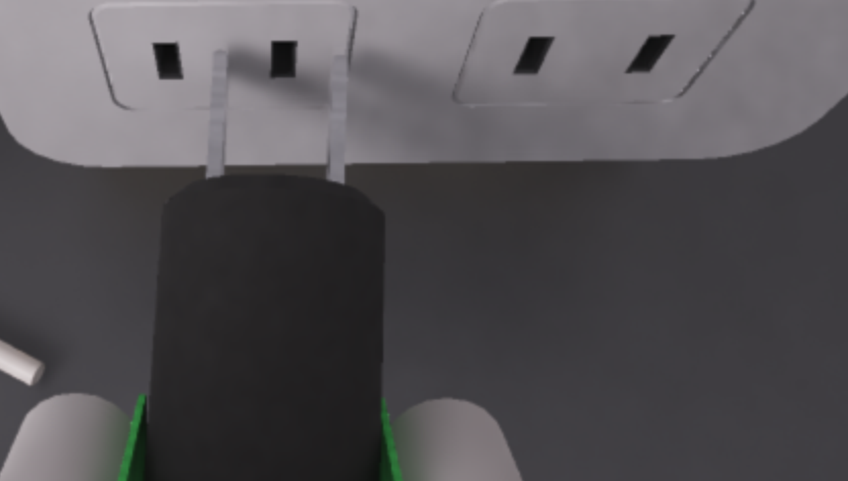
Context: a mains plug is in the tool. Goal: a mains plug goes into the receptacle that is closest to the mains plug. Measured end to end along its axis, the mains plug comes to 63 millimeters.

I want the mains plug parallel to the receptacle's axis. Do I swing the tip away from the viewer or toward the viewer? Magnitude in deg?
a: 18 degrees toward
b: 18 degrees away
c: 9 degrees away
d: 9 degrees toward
c
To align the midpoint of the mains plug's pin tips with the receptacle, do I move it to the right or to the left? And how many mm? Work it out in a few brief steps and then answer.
Tip at (280, 62), receptacle at (225, 60)
Gap along the axis ≈ 1.0 mm
Pushed straight in, it lands at (279, 55)
Its miss has a component of 54.1 px to the right
Scale that way ≈ 9.11 px/mm
Offset = 54.1 / 9.11 = 5.9 mm
Answer: left, 5.9 mm
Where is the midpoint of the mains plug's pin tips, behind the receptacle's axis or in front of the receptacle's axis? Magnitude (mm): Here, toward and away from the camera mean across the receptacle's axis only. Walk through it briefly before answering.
Tip at (280, 62), receptacle at (225, 60)
Gap along the axis ≈ 1.0 mm
Pushed straight in, it lands at (279, 55)
Its miss has a component of 4.9 px toward the viewer
Scale that way ≈ 4.91 px/mm
Offset = 4.9 / 4.91 = 1.0 mm
Answer: in front, 1.0 mm
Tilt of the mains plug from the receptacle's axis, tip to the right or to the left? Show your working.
Tip at (280, 62)
30 mm back along its center line: (268, 337)
If it were straight, that would be at (286, 327)
The difference has a component of 17.2 px to the left
At about 9.96 px/mm, that's 17.2 / 9.96 = 1.7 mm
Its back end leans asin(1.7 / 30) = 3° that way, so its tip points to the right
Answer: right
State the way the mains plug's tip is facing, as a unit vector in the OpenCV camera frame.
[0.05, -0.98, 0.20]
